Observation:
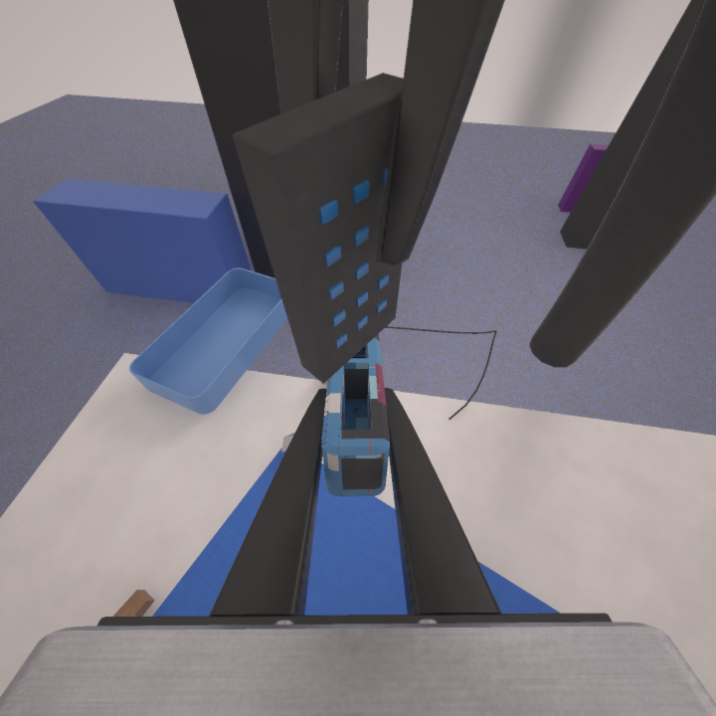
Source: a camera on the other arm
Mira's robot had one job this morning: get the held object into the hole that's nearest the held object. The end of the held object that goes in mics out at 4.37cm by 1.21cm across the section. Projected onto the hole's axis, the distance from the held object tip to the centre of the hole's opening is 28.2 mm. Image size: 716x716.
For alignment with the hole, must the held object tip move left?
No
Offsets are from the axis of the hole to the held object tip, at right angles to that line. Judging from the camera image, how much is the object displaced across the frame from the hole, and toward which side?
2.2 mm toward the left
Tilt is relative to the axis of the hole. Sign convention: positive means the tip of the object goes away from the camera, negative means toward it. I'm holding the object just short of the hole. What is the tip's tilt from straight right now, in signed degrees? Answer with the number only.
19
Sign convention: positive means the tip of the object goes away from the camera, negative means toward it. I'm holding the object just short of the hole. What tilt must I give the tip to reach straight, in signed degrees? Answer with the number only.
-19
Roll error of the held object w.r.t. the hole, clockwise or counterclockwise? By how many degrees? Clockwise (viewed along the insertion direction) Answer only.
Clockwise, 43 degrees
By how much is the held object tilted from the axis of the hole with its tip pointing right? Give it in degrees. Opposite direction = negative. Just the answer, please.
+1
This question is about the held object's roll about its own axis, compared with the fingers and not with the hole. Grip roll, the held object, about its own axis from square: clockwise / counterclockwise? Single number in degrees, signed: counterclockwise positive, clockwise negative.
-11
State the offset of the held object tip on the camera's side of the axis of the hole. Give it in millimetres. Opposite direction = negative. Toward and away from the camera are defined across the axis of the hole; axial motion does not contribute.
-0.8
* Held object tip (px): (351, 341)
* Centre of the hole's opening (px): (356, 392)
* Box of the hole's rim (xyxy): [340, 362, 372, 429]
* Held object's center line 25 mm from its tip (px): (348, 298)
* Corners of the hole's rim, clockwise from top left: (343, 362), (368, 362), (372, 429), (340, 429)
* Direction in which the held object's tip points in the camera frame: [0.02, 0.56, 0.83]
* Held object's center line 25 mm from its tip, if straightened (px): (350, 285)
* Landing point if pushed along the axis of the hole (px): (351, 391)
